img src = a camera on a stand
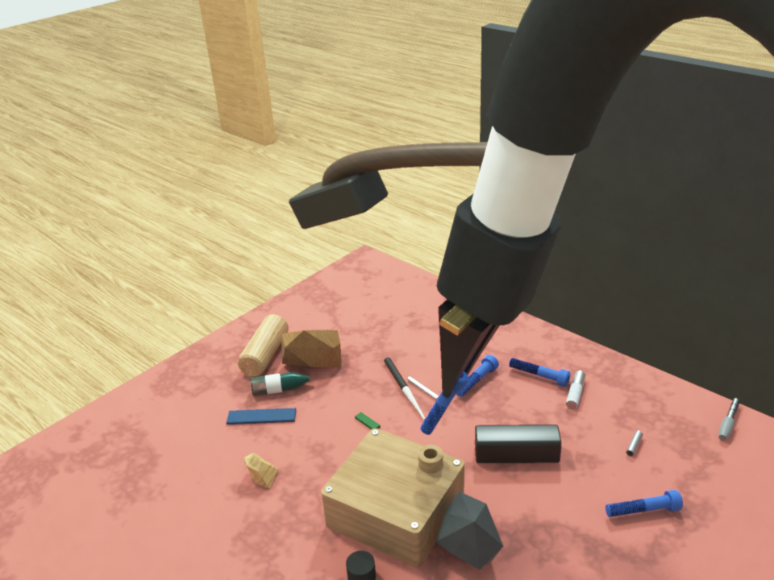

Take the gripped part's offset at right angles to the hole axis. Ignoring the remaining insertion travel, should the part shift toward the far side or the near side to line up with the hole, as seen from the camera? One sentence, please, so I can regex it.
It should shift toward the near side.

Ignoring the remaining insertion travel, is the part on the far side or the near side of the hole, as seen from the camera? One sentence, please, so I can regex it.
It is on the far side.

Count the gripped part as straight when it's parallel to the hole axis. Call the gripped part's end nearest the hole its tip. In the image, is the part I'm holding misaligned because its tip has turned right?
No

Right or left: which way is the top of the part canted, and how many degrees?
Right, 27 degrees

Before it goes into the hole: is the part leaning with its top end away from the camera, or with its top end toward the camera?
away

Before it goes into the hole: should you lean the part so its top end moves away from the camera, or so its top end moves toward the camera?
toward

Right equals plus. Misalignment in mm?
-3.1 mm
